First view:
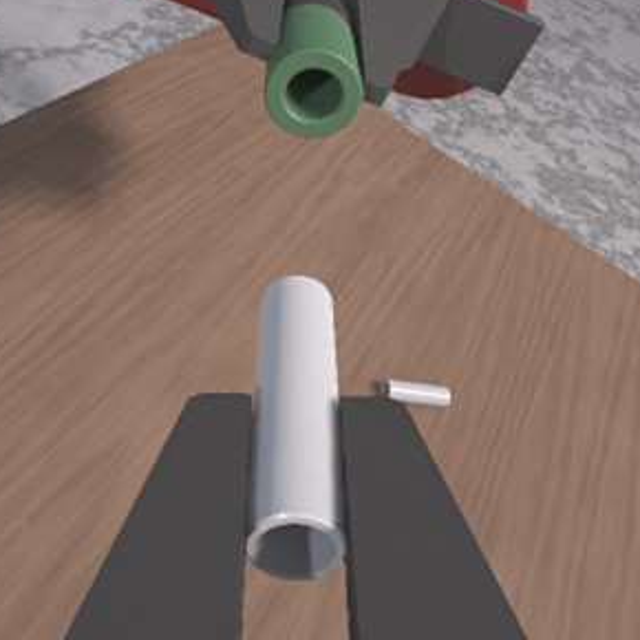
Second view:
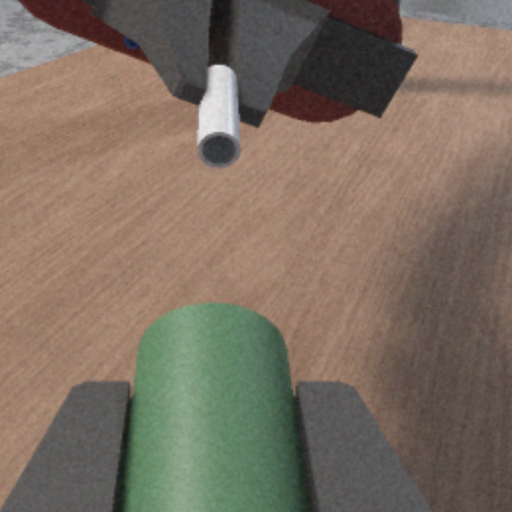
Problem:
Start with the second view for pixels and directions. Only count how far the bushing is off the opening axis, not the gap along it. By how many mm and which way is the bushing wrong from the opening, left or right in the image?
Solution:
1.7 mm right

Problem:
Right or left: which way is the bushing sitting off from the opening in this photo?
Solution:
right

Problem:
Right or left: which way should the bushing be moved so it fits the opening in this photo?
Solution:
left

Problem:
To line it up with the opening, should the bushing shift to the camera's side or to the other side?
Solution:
the camera's side
